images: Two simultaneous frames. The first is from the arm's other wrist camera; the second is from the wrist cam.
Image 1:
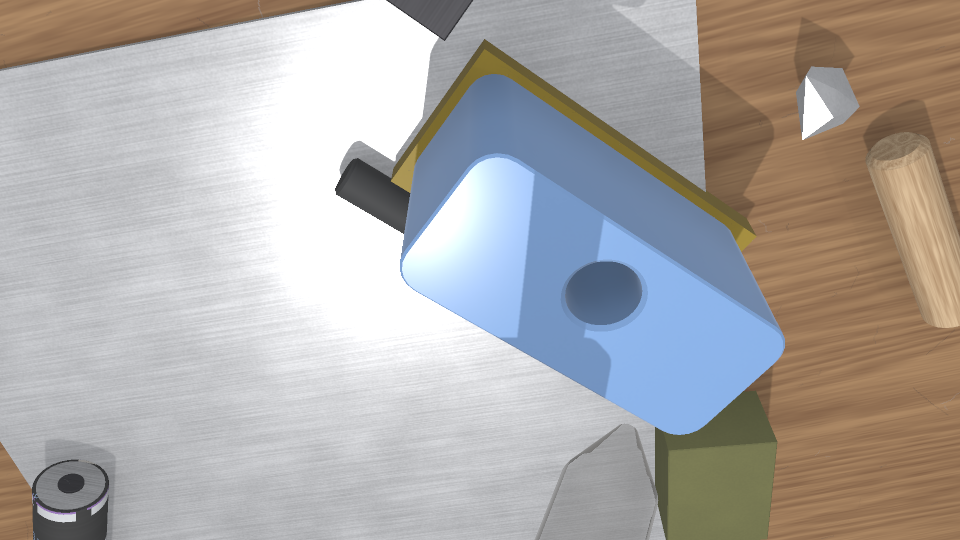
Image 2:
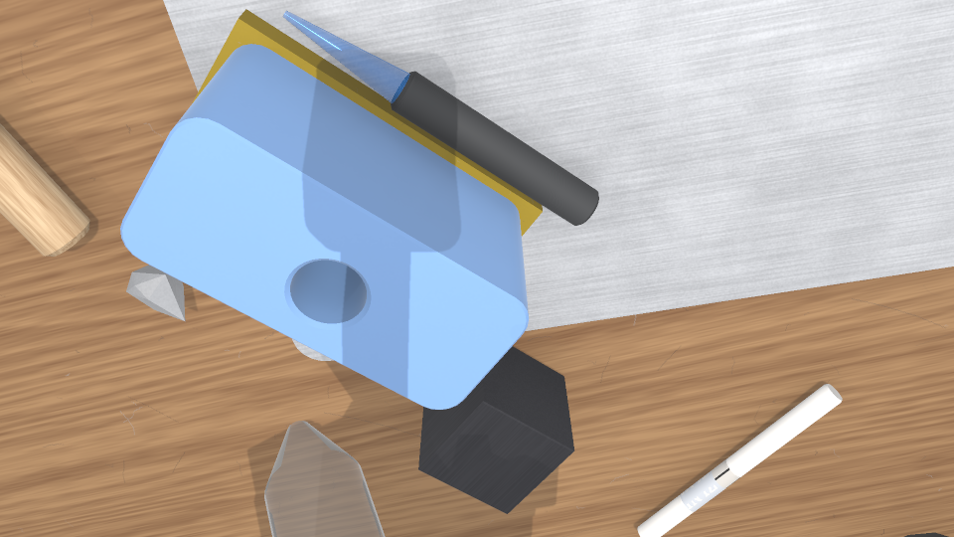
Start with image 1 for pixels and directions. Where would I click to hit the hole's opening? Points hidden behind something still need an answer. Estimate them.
(604, 296)
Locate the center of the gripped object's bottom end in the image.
(627, 432)
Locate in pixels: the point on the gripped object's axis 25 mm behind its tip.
(597, 524)
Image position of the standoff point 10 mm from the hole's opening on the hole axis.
(609, 320)
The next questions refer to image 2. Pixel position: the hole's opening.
(327, 295)
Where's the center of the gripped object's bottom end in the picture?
(298, 429)
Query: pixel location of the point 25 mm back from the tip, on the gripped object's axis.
(324, 521)
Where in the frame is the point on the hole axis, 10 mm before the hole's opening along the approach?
(321, 318)
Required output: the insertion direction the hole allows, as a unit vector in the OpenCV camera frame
[0.00, -0.53, 0.85]
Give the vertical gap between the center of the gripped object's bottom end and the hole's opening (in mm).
48.6 mm
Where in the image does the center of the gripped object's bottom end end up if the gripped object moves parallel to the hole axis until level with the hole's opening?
(333, 294)
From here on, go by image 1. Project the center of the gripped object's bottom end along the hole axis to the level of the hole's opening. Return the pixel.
(598, 297)
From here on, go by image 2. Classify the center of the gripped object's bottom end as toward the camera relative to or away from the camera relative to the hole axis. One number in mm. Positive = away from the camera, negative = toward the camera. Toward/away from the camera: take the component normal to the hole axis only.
-0.6
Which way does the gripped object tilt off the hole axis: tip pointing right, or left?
Left
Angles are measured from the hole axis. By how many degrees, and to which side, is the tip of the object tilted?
19° to the left
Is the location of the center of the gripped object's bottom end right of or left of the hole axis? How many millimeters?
Right, 1.4 mm
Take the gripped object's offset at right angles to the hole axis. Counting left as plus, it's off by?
-1.4 mm
